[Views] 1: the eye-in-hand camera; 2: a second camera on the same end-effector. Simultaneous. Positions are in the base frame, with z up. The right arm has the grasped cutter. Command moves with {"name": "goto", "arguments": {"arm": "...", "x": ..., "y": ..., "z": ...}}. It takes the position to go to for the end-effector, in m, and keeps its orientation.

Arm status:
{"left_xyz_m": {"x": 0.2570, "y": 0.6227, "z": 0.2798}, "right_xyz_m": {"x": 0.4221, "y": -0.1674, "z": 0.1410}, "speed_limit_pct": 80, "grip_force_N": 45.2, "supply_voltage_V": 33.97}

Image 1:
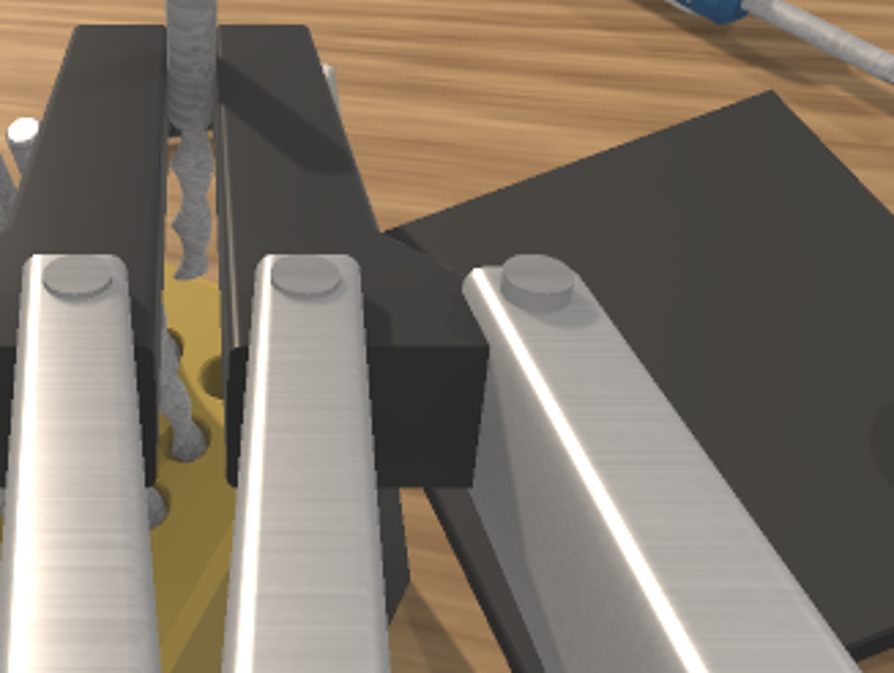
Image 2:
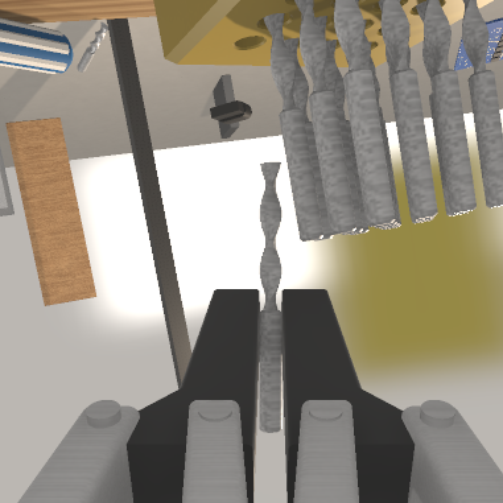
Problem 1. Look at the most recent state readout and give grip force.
45.2 N
